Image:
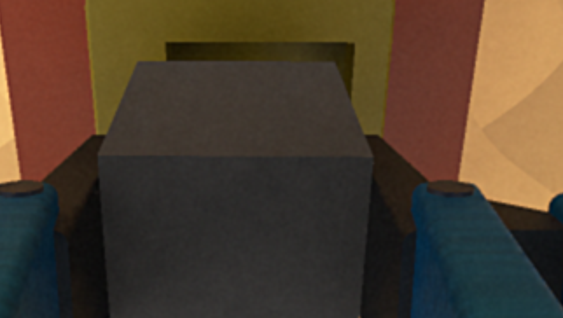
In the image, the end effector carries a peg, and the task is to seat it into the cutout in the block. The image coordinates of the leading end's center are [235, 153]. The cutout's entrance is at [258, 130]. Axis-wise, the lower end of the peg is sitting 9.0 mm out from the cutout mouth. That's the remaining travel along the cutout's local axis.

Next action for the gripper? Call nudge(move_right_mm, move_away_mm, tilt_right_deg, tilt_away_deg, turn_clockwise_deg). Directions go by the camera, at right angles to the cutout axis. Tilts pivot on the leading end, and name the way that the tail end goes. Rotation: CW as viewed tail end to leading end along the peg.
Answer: nudge(4.2, -0.3, 0, 2, 0)
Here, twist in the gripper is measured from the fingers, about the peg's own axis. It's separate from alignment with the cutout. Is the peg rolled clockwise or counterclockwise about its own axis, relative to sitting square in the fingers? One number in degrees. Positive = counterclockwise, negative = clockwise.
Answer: -0.3
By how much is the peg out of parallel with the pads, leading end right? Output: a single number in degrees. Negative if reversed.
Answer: 0.2
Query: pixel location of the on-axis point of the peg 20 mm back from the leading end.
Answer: [235, 202]
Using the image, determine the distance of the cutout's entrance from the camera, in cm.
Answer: 14.6 cm
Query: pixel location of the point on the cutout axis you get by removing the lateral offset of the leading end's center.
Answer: [260, 150]
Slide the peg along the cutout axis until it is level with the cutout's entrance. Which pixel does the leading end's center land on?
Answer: [235, 132]
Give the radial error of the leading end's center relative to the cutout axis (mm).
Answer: 4.2
